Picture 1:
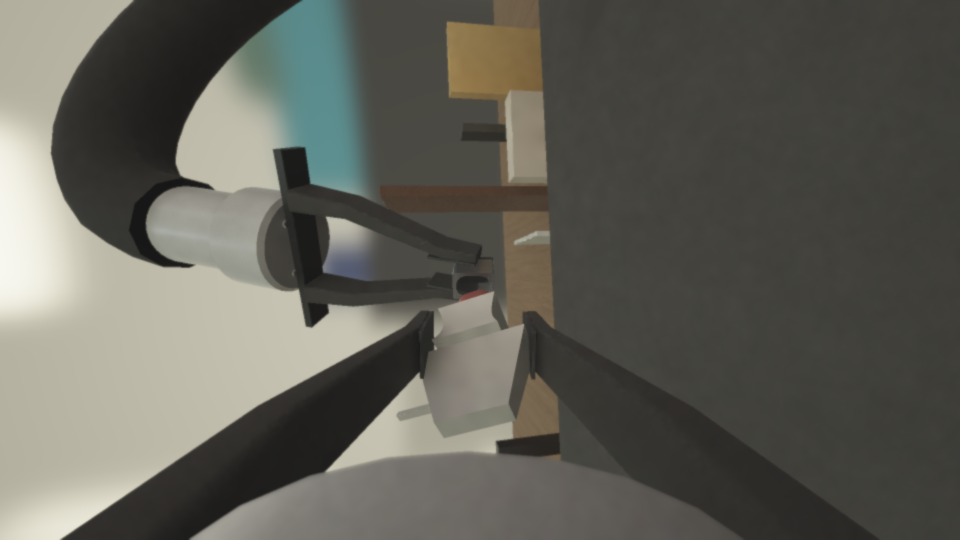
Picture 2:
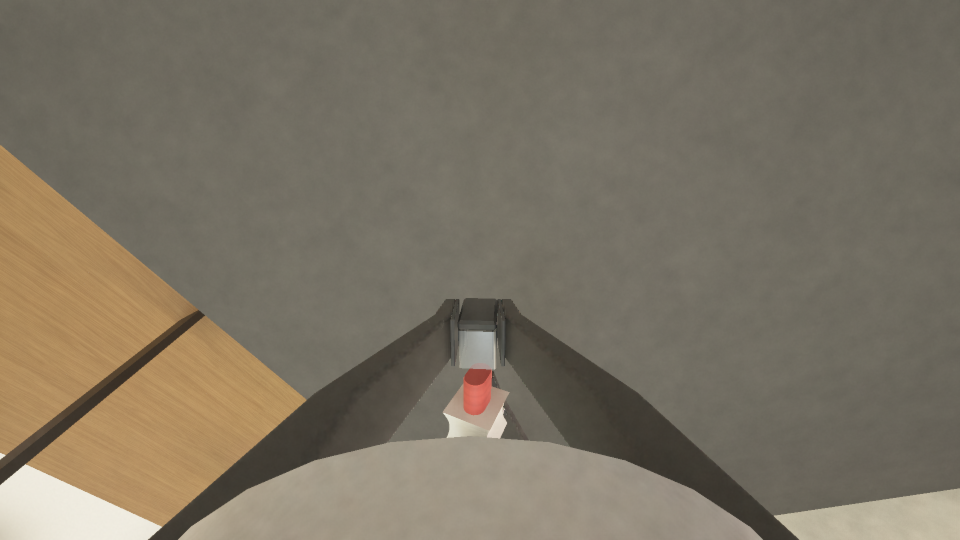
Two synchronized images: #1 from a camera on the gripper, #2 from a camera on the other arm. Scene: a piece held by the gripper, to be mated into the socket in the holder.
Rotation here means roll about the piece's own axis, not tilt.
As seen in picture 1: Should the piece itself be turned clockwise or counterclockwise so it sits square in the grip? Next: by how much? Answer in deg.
clockwise, 20°
